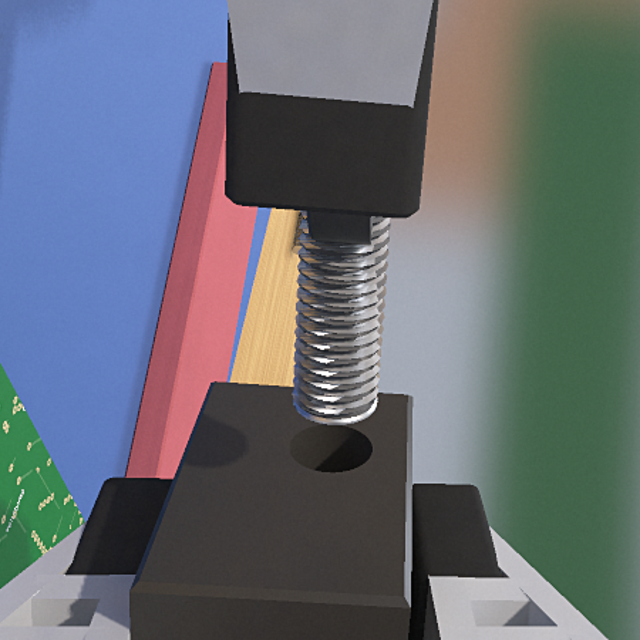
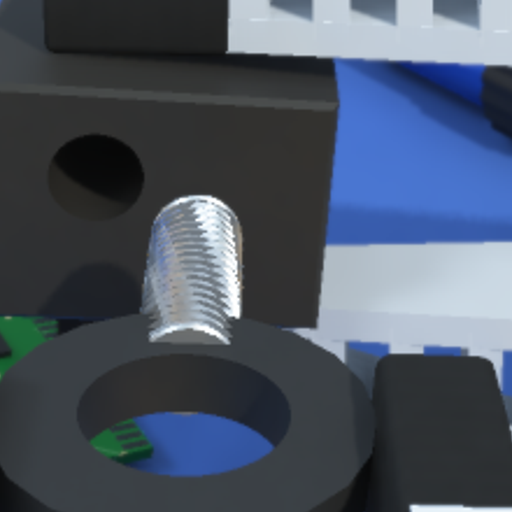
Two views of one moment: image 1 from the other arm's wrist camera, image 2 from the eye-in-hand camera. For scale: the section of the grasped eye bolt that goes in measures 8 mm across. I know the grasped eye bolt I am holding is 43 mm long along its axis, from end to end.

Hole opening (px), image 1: [331, 447]
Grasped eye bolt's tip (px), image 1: [335, 403]
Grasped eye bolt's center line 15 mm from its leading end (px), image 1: [343, 255]
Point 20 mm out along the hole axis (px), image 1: [341, 275]
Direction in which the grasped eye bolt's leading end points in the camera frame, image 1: [-0.09, 0.93, 0.35]
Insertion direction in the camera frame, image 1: [-0.09, 0.93, 0.35]
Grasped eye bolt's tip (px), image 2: [196, 234]
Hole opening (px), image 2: [95, 177]
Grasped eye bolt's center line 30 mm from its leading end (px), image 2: [183, 438]
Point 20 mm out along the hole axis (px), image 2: [71, 284]
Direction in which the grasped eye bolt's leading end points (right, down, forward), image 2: [-0.12, -0.28, 0.95]
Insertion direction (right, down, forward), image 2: [-0.11, -0.28, 0.95]
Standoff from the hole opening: 11.4 mm
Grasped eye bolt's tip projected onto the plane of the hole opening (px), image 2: [201, 177]
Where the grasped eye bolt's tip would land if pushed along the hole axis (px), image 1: [328, 505]

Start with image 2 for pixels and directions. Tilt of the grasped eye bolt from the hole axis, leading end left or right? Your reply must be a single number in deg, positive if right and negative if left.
-0.3

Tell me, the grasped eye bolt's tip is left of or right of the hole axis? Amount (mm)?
Right, 9.6 mm
